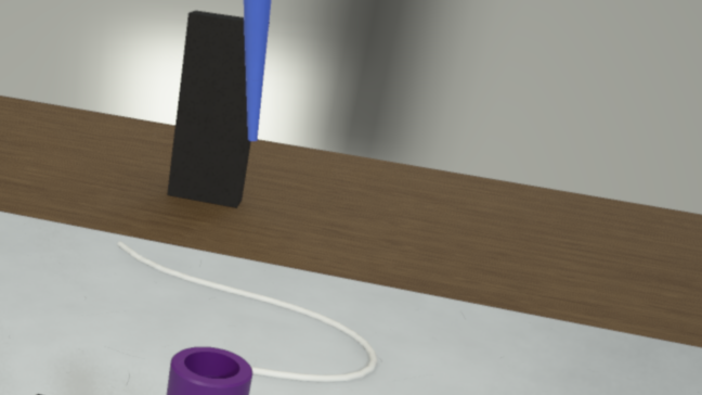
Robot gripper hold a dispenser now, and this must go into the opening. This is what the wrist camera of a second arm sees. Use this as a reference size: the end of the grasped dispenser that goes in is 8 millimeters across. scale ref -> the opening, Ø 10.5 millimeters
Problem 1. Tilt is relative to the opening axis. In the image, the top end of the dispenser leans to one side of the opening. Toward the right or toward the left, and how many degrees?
Toward the left, 7°

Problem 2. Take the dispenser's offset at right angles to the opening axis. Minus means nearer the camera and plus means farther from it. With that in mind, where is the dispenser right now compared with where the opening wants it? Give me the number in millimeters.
+3 mm

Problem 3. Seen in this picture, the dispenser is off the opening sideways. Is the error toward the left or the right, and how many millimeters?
Toward the right, 1 mm

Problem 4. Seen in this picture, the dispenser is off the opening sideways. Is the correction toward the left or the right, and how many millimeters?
Toward the left, 1 mm

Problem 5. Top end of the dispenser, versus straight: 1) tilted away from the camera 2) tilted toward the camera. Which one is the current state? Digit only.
2

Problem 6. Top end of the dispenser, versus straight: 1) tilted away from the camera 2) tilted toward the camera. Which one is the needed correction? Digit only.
1
